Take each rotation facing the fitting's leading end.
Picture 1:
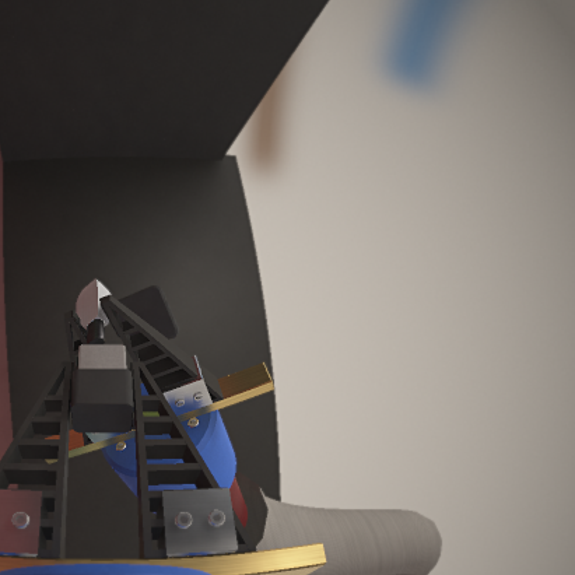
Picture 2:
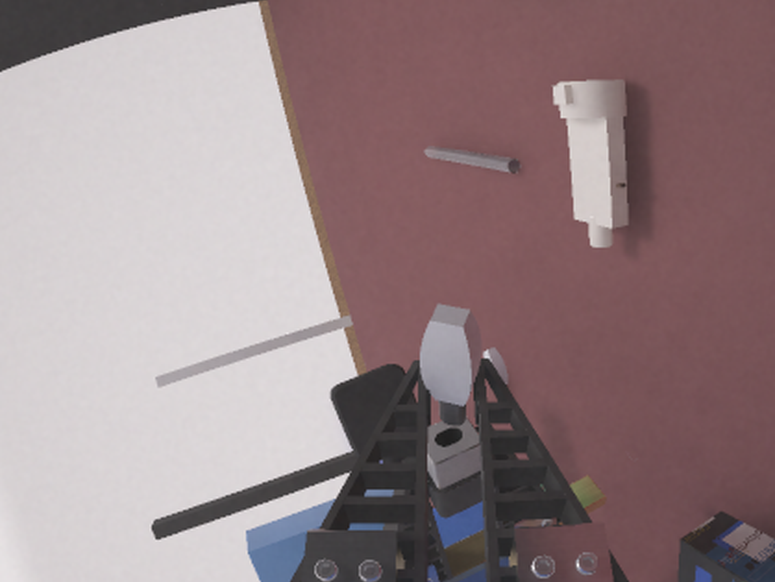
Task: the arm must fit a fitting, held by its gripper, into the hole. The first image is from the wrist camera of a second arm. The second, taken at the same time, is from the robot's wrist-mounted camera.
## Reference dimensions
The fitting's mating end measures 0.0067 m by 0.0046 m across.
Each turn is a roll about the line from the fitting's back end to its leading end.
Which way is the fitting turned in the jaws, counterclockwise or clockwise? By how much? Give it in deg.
18° counterclockwise
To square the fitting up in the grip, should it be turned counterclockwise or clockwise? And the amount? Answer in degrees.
18° clockwise
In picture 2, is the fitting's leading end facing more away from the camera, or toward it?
away
